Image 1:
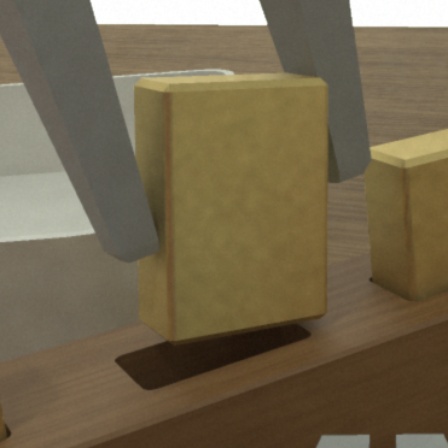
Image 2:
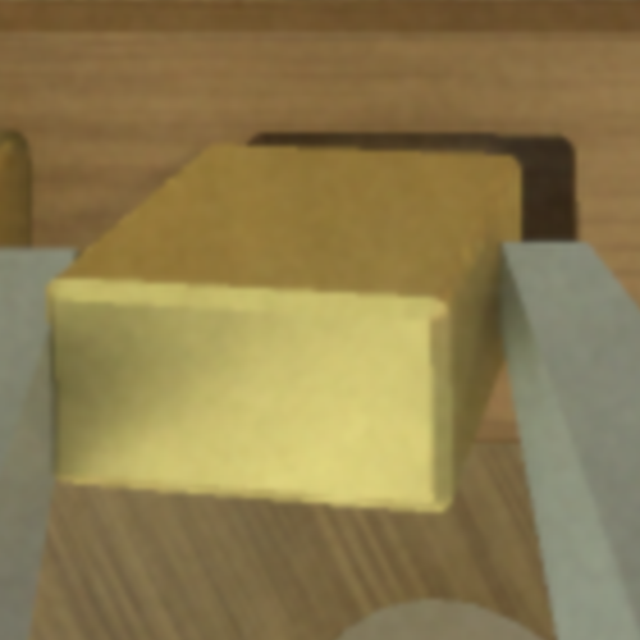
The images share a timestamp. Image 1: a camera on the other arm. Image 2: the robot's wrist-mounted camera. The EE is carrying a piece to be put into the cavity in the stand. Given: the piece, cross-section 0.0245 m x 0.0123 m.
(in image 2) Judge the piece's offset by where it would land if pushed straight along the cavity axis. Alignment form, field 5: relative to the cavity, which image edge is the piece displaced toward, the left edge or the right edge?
Left edge
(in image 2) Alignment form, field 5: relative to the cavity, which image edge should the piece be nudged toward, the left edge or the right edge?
Right edge
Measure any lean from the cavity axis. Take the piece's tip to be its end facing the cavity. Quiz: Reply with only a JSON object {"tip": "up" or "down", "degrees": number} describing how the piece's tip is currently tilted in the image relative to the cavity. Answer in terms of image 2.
{"tip": "up", "degrees": 3}
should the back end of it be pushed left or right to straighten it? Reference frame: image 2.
right
